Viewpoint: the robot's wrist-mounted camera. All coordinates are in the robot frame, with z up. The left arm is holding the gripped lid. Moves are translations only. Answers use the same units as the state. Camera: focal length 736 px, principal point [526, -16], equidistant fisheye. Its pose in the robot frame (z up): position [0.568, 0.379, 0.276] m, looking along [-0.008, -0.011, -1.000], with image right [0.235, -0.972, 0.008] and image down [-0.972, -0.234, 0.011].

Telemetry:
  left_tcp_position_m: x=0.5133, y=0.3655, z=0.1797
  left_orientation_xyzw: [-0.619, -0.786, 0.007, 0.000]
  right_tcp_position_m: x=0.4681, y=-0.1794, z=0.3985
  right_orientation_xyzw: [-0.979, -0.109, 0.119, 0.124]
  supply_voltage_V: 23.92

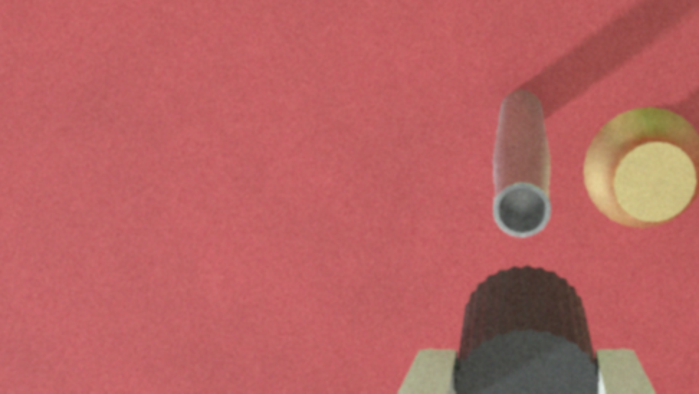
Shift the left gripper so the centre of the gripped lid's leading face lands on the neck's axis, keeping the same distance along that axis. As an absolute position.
x=0.5184, y=0.3670, z=0.1797
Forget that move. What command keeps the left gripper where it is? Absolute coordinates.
x=0.5133, y=0.3655, z=0.1797
